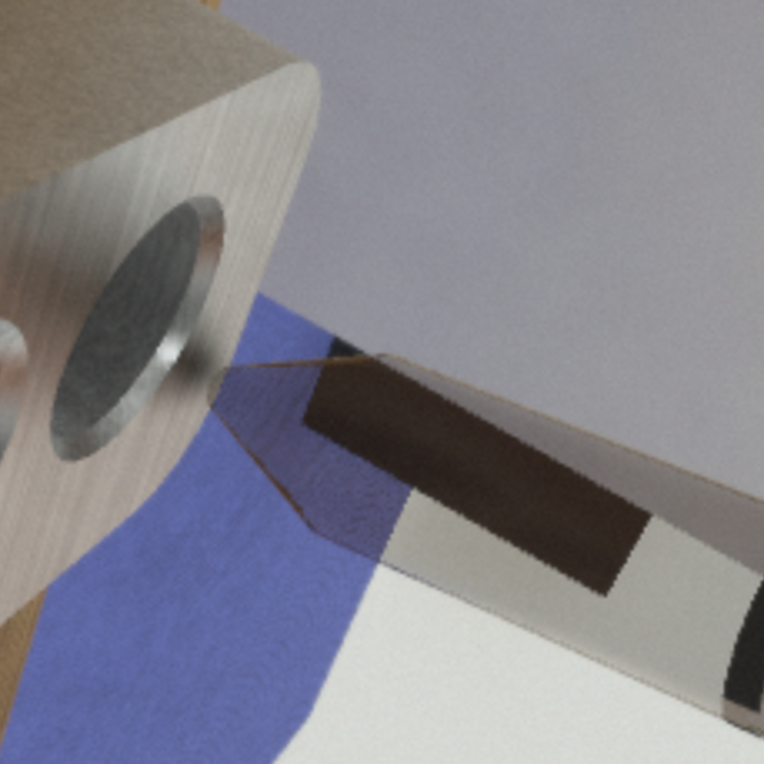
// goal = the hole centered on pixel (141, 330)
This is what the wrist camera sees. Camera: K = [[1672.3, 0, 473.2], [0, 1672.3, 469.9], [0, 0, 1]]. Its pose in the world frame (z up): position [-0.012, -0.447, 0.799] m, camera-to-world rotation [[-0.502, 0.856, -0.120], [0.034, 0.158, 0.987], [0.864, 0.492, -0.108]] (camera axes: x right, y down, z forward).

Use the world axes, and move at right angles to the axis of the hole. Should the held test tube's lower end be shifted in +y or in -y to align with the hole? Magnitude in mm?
-y, 25.9 mm

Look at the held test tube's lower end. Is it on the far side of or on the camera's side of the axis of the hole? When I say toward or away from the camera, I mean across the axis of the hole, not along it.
Far side

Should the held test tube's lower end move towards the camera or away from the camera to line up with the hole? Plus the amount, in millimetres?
Towards, 25.9 mm

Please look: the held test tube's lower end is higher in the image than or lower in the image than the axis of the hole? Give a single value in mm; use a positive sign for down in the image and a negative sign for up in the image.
+0.9

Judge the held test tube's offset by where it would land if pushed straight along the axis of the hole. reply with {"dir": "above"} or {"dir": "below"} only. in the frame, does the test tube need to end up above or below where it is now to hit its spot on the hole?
{"dir": "above"}

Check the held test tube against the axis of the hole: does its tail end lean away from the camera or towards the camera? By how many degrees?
Towards, 18 degrees

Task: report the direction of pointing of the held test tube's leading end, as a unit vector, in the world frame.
[0.07, 0.32, -0.94]

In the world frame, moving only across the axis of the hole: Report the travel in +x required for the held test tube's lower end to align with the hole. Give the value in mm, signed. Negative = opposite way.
+1.5

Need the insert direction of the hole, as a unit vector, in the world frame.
[0.00, 0.00, -1.00]

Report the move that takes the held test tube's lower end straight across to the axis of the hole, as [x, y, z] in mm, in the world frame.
[1.5, -25.9, 0.0]

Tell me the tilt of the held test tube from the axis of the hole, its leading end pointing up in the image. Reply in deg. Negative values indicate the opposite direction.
-6

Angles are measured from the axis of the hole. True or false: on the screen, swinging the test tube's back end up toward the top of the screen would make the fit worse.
True

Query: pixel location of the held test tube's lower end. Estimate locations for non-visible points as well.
(222, 388)

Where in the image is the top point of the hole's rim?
(208, 215)

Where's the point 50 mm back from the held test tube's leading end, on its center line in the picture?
(710, 595)

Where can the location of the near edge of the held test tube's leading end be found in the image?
(210, 382)

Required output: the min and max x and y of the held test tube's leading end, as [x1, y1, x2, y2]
[207, 366, 237, 410]

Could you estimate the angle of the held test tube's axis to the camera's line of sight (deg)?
57 degrees

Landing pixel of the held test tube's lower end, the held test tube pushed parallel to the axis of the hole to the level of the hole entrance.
(214, 383)
